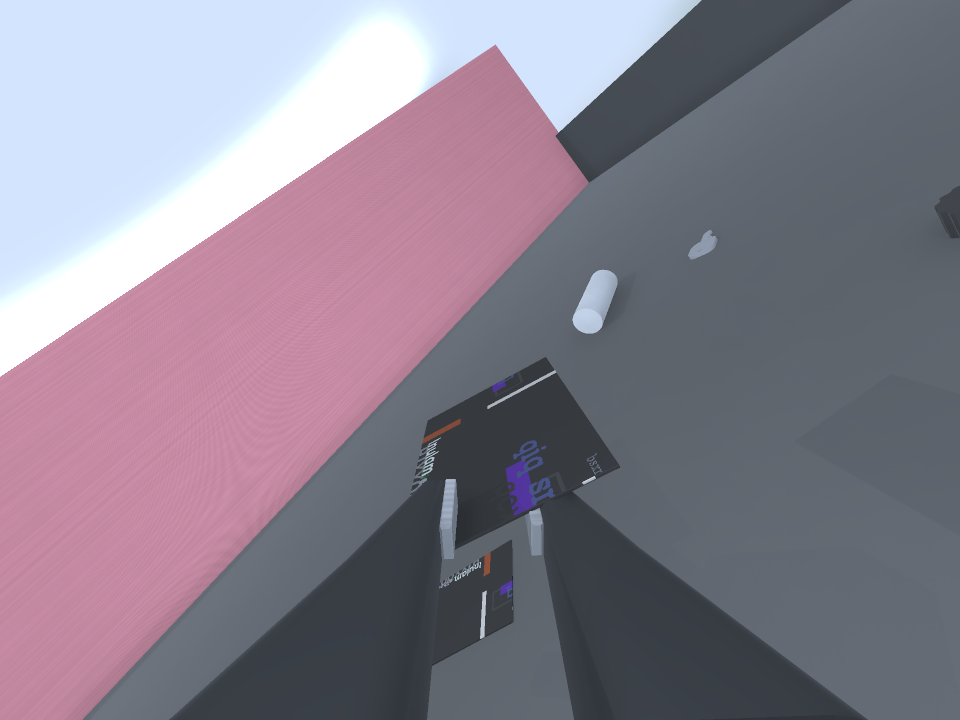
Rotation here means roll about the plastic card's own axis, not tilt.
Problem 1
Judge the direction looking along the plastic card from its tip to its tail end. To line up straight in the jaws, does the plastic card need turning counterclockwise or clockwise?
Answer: Counterclockwise
